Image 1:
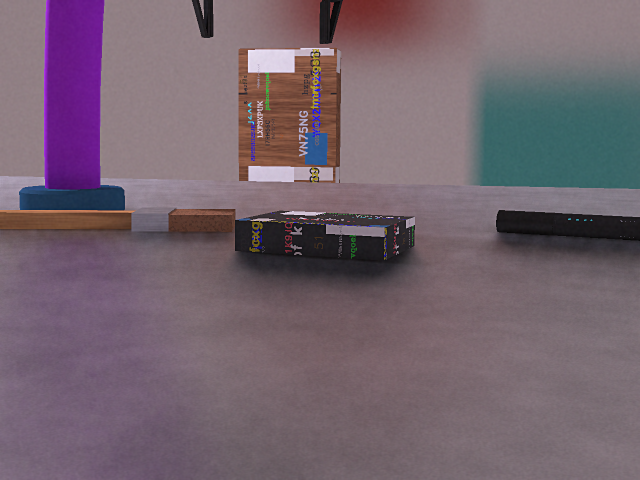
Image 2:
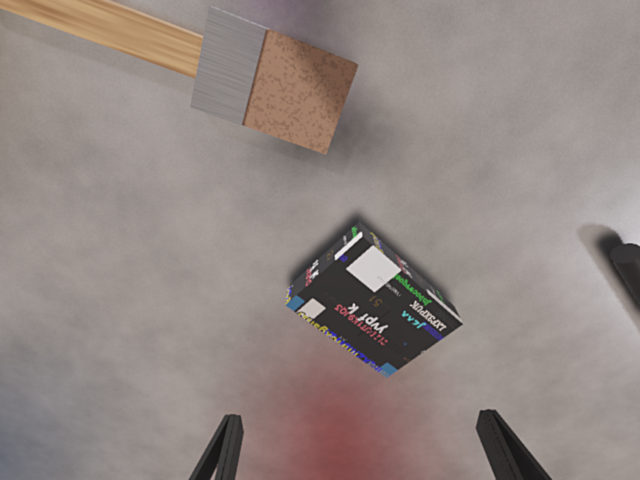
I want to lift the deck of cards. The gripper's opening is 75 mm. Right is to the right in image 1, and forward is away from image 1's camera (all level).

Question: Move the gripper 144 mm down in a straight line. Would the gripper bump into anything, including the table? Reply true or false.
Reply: true
